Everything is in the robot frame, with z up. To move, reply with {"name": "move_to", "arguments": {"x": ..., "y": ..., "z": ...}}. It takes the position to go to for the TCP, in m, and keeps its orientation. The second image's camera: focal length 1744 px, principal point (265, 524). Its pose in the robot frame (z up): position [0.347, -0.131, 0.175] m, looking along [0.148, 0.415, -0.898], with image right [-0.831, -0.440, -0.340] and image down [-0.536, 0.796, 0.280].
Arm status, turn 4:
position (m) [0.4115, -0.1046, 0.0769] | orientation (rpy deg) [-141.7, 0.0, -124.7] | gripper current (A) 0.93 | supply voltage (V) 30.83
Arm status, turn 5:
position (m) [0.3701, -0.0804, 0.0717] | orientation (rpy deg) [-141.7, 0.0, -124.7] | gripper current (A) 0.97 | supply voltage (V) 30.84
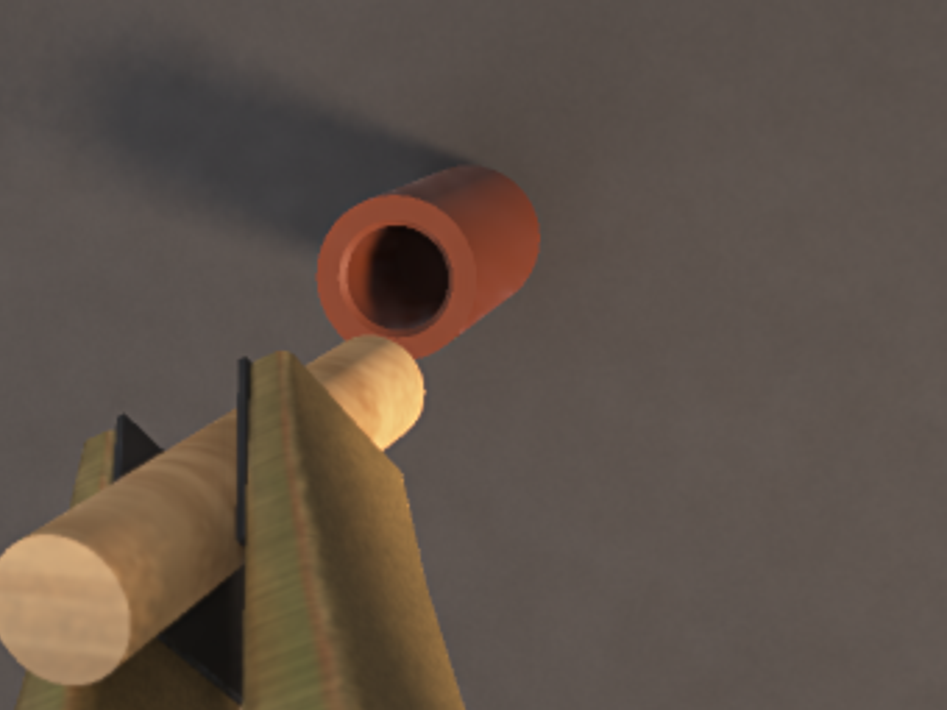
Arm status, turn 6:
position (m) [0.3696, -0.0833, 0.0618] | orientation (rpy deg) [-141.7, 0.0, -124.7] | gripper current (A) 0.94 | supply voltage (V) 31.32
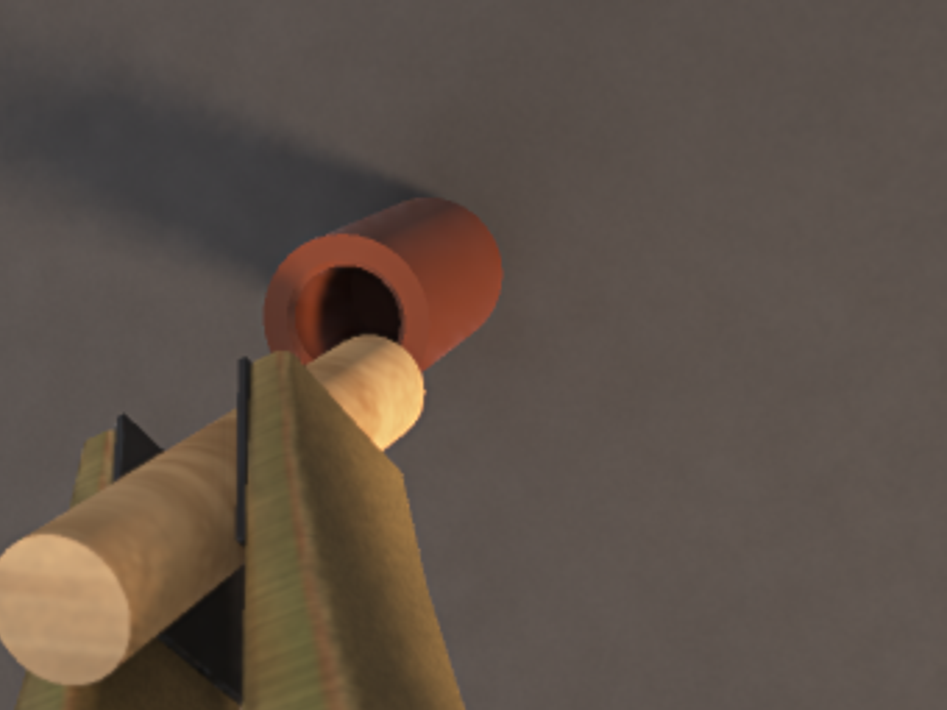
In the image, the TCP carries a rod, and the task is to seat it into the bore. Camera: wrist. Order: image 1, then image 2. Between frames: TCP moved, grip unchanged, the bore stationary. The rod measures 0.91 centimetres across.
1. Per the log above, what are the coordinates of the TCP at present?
[0.3696, -0.0833, 0.0618]

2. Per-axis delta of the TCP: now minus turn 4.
[-0.0419, 0.0213, -0.0151]
